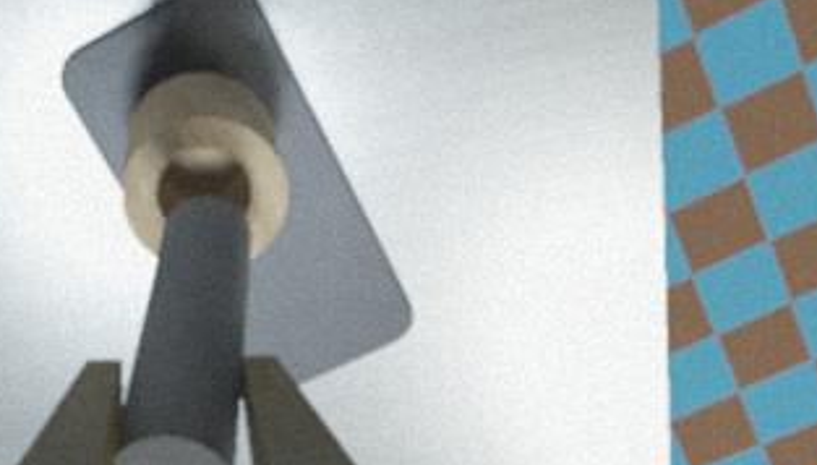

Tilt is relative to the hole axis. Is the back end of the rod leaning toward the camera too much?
No

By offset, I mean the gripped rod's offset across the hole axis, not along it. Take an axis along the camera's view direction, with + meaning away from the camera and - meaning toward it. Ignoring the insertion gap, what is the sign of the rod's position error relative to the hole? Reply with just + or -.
+

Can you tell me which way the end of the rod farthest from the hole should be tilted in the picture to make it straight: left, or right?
Right

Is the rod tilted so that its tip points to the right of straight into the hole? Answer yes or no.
yes
